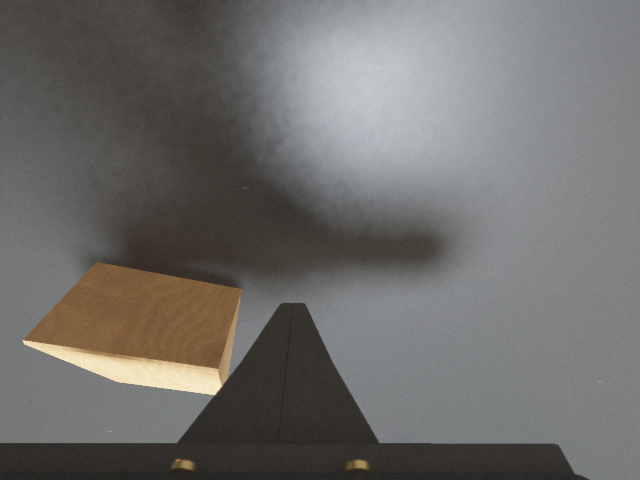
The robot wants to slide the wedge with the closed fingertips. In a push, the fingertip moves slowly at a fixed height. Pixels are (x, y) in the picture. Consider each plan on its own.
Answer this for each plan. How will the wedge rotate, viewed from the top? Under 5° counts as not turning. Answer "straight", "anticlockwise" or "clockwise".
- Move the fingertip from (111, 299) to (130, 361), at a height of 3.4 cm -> straight
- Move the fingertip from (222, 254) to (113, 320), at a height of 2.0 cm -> anticlockwise
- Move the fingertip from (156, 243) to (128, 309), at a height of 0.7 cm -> anticlockwise
